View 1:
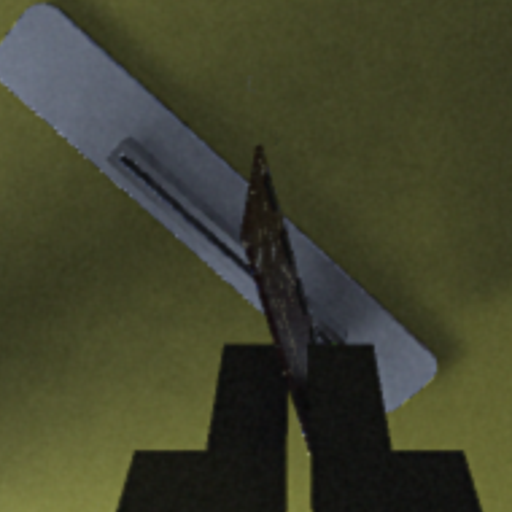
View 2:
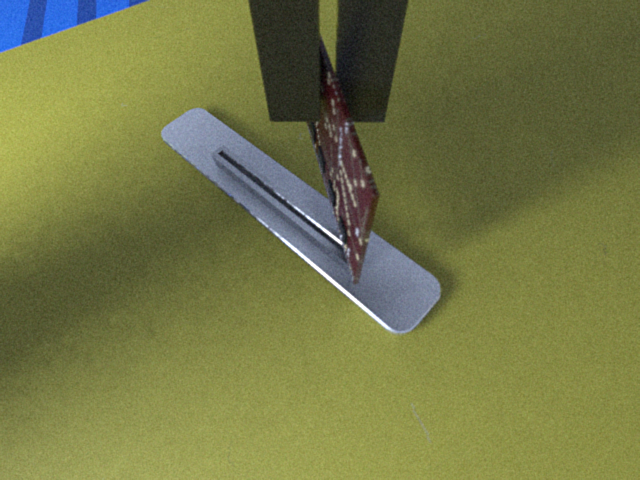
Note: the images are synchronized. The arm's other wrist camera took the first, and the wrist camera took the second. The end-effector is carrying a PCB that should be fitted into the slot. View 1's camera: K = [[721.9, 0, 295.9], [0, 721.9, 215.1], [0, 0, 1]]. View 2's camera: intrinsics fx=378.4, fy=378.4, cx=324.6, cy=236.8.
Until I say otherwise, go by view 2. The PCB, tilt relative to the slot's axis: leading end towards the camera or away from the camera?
away
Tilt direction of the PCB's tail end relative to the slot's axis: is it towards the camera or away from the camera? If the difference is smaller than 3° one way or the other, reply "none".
towards
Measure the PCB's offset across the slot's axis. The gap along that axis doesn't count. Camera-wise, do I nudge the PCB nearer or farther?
farther
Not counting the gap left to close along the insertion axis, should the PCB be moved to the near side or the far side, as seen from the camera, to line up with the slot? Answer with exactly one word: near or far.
far
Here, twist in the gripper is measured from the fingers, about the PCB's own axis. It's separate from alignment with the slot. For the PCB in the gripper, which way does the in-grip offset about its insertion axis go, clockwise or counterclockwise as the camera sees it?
counterclockwise
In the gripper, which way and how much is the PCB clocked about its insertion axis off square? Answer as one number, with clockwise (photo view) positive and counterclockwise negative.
-14°
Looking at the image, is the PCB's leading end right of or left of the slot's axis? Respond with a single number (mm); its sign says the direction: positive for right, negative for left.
18.9
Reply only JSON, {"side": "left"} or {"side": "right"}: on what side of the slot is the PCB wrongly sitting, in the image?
{"side": "right"}
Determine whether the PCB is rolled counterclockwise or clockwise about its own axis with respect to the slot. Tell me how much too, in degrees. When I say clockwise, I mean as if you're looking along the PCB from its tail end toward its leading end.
clockwise, 32°
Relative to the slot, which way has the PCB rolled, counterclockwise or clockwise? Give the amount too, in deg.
clockwise, 32°
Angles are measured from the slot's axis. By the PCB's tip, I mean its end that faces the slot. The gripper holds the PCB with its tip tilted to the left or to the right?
The tip is tilted to the left.
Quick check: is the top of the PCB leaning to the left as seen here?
No.
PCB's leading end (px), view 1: (299, 282)
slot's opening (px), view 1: (229, 254)
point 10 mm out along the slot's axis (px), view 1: (222, 268)
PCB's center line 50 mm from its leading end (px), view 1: (299, 402)
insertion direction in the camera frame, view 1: [0.09, -0.32, 0.94]
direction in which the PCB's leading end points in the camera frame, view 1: [0.00, -0.39, 0.92]
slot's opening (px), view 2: (279, 198)
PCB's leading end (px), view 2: (327, 187)
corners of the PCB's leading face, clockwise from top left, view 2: (303, 114), (307, 113), (357, 279), (352, 280)
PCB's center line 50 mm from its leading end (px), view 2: (328, 74)
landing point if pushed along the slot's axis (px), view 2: (329, 203)
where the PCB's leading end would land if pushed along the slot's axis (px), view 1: (302, 267)
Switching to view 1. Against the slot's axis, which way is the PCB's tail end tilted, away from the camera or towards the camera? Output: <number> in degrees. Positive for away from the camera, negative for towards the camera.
3
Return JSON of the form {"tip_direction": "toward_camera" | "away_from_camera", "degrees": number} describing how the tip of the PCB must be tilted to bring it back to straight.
{"tip_direction": "away_from_camera", "degrees": 3}
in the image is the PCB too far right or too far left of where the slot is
too far right
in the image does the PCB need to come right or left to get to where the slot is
left
